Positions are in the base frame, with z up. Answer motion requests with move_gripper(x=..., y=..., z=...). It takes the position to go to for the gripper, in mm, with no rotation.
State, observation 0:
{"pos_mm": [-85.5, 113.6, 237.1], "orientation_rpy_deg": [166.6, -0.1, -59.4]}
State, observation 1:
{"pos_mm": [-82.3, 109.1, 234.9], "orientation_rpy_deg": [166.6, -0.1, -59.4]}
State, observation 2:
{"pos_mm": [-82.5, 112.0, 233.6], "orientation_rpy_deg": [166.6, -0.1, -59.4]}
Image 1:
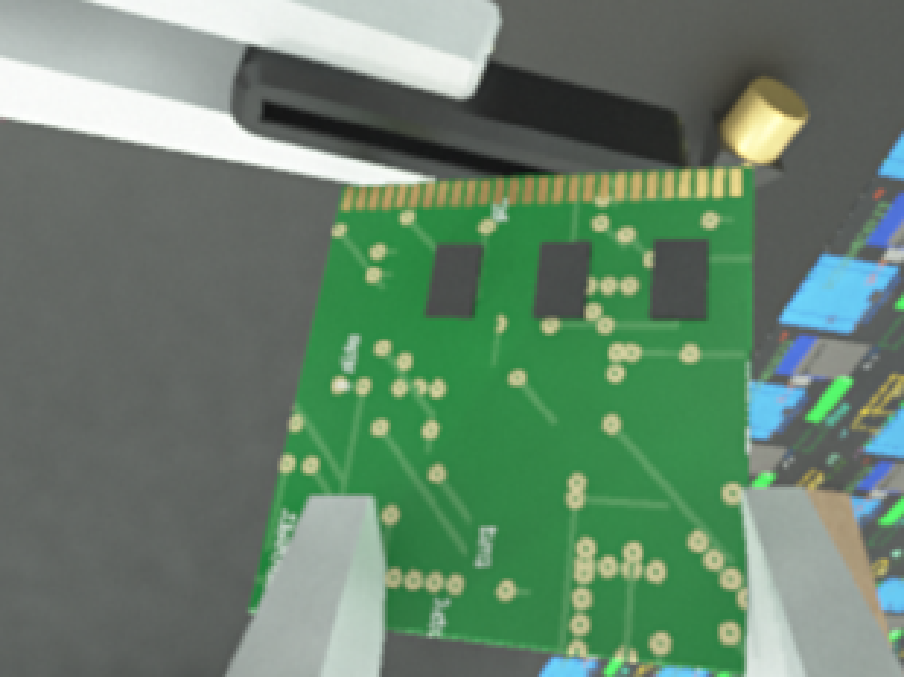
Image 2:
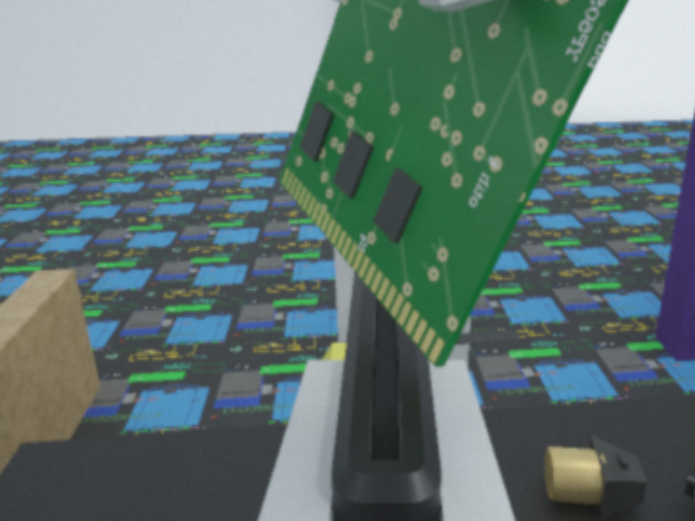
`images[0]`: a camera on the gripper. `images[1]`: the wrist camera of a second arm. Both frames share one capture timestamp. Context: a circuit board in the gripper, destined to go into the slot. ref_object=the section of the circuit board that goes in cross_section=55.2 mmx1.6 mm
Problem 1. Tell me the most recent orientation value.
[166.6, -0.1, -59.4]
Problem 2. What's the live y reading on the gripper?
112.0
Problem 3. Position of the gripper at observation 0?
[-85.5, 113.6, 237.1]
